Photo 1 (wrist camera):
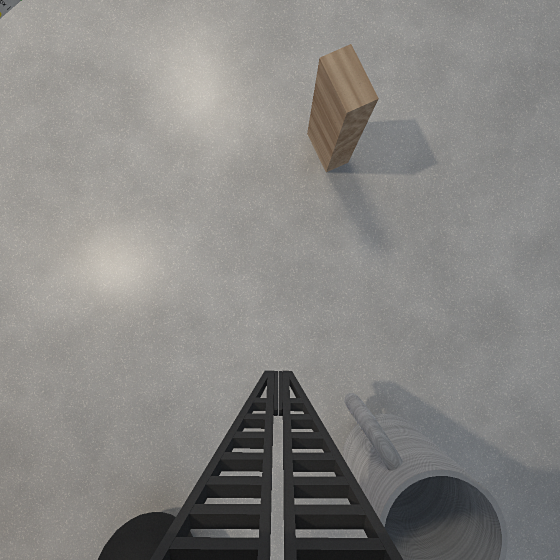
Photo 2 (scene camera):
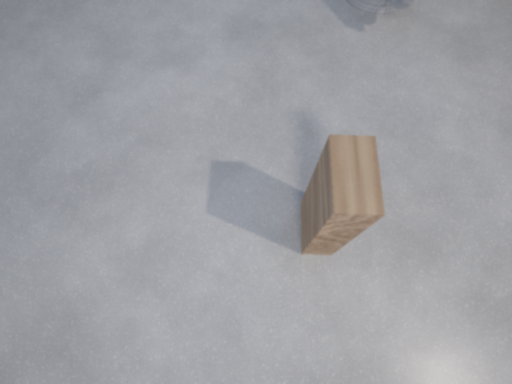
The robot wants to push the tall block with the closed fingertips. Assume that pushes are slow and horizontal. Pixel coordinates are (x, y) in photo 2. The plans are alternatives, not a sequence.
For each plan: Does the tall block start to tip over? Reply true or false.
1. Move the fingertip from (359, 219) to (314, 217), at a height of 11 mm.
false
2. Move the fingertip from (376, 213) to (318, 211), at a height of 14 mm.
false
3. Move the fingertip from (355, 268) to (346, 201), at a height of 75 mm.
true
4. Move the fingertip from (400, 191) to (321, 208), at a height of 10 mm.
false
